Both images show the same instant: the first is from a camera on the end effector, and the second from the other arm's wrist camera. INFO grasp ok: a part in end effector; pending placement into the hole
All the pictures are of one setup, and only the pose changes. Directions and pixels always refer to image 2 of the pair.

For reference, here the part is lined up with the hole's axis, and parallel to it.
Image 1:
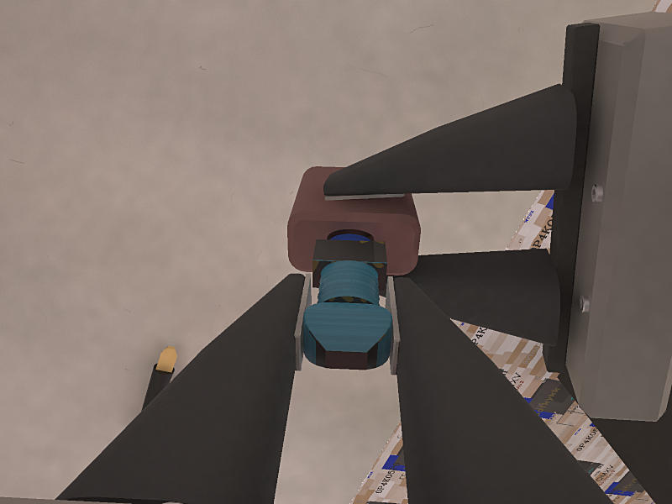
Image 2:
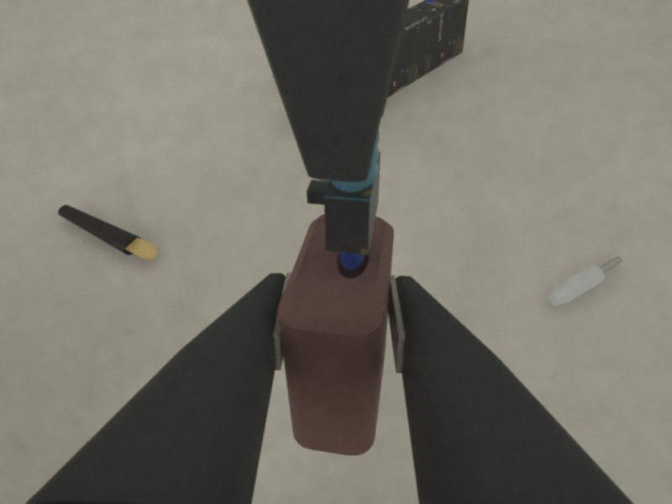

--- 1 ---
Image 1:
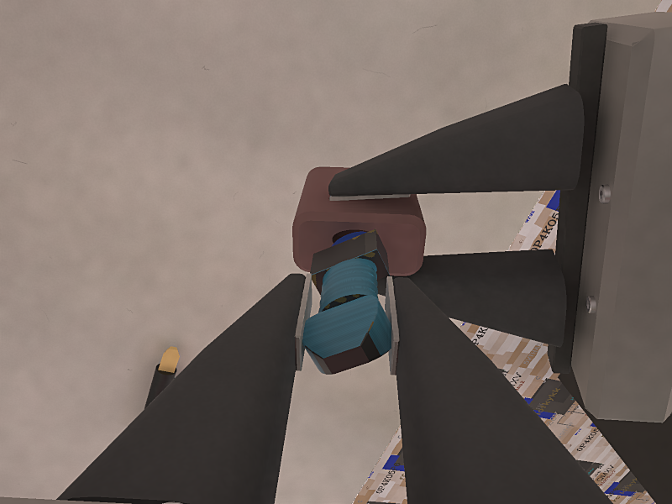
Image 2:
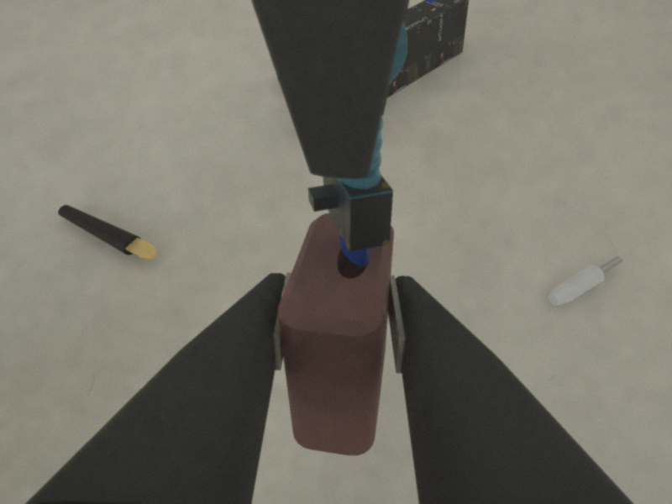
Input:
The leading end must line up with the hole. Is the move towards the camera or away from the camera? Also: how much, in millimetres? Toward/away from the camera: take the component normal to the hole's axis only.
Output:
2 mm towards
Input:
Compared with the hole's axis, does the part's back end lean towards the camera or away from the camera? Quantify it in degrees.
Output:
0°
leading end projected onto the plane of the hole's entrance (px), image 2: [354, 253]

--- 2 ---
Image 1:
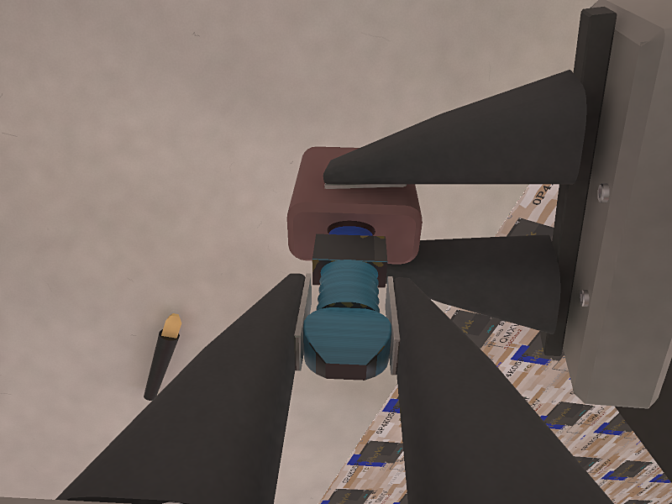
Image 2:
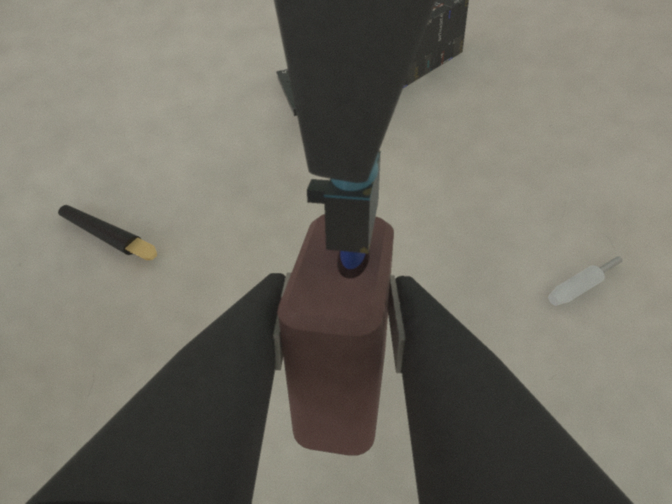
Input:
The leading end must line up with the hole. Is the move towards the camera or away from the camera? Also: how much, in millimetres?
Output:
0 mm
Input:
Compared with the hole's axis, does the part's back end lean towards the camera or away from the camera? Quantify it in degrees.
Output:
0°
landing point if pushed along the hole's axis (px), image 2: [353, 257]
